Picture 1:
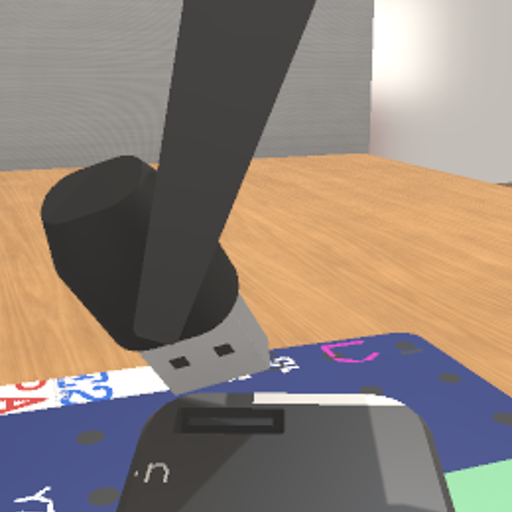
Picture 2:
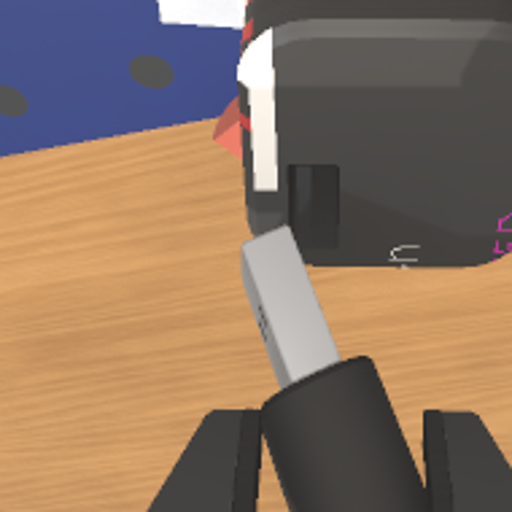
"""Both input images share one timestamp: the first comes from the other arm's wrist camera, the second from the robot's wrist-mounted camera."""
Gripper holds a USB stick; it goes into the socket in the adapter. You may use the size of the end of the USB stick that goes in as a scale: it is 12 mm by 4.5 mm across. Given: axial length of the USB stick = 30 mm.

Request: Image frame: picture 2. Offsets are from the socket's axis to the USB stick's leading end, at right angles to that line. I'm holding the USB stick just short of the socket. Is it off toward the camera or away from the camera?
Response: It's off away from the camera.
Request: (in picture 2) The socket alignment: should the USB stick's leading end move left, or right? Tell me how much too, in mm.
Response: Right, 4 mm
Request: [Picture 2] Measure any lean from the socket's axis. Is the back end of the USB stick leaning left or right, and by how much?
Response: Right, 25°
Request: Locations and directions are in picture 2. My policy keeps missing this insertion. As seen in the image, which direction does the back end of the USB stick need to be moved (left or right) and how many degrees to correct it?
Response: Left, 25 degrees
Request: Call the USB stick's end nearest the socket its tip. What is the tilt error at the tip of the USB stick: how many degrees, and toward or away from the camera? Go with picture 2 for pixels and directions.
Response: 21° toward the camera
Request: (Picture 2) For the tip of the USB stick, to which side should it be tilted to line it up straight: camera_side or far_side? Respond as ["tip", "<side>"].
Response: ["tip", "far_side"]
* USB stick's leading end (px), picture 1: [222, 367]
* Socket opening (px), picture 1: [229, 420]
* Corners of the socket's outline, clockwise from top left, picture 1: [178, 407], [284, 408], [284, 434], [172, 433]
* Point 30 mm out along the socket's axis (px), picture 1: [224, 163]
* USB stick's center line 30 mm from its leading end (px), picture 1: [92, 189]
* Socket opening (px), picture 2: [313, 208]
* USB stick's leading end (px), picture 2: [263, 252]
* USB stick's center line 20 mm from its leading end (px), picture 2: [351, 488]
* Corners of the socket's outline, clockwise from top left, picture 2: [286, 163], [339, 164], [338, 249], [289, 249]
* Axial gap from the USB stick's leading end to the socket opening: 4 mm
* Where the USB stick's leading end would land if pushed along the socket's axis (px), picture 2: [266, 216]
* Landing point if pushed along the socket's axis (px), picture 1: [222, 397]
